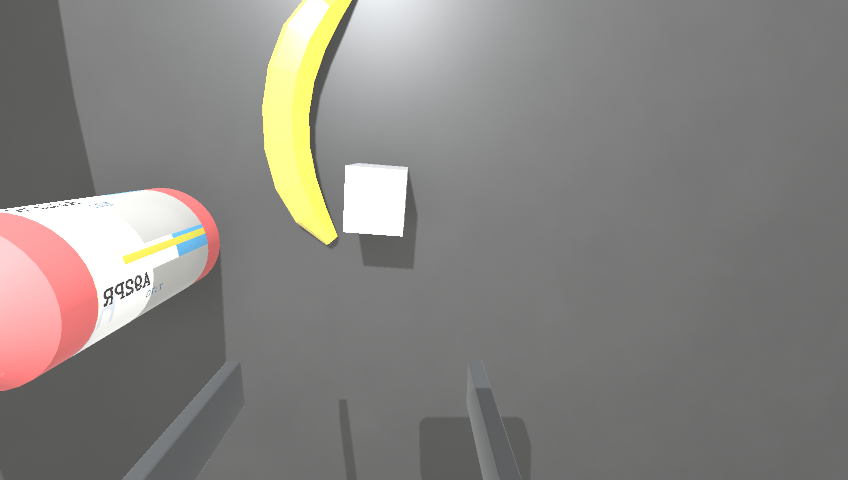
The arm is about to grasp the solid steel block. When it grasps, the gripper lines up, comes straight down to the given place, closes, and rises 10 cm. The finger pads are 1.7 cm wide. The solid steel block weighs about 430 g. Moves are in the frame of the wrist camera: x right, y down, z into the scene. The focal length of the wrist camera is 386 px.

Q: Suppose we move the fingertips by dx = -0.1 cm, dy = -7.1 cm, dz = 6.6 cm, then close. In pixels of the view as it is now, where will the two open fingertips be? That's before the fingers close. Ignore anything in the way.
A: (303, 194) and (451, 195)

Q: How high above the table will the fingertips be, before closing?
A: 5.5 cm

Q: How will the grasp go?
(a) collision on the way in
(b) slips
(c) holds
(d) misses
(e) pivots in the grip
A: d

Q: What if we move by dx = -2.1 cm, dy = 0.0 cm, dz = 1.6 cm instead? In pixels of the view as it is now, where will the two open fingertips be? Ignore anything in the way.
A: (209, 366) and (408, 364)

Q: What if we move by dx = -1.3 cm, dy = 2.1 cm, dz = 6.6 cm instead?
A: (278, 375) and (426, 374)

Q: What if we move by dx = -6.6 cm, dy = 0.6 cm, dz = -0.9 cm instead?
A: (18, 411) and (261, 409)

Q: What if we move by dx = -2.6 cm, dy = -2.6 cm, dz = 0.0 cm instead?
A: (167, 304) and (391, 303)
